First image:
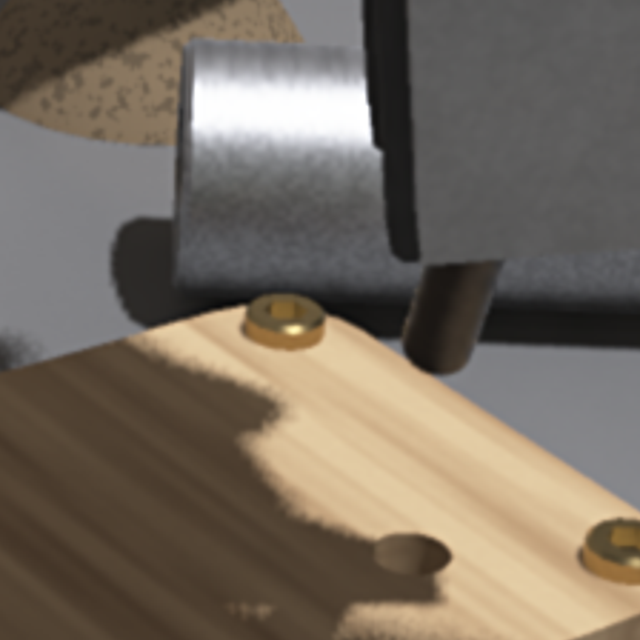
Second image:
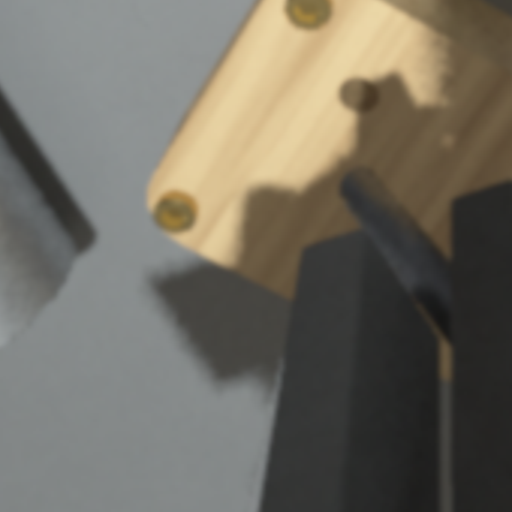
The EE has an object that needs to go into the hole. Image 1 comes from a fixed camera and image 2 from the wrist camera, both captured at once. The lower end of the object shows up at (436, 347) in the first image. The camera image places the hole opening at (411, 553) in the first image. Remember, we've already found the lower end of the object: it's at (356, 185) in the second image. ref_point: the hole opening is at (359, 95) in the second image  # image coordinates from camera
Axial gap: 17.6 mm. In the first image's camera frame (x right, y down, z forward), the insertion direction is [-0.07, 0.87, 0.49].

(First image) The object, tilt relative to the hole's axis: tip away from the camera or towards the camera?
Away

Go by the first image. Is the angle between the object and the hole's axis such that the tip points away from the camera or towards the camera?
Away

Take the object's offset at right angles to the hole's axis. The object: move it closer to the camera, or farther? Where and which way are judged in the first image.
Farther

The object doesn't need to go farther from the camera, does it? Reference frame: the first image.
Yes, it does.

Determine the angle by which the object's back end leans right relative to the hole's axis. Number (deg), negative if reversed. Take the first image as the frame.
6

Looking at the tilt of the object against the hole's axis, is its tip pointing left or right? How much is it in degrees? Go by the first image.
Left, 6°

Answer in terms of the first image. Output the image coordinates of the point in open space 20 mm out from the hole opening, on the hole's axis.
(437, 299)

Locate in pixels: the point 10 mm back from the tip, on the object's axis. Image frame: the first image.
(461, 271)

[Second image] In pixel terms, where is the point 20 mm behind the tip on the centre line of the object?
(428, 273)

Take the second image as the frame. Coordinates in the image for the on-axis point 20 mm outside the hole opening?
(333, 206)

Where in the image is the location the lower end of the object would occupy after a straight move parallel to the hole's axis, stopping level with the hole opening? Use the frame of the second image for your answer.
(375, 89)

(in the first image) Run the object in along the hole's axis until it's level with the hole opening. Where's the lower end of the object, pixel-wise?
(412, 572)
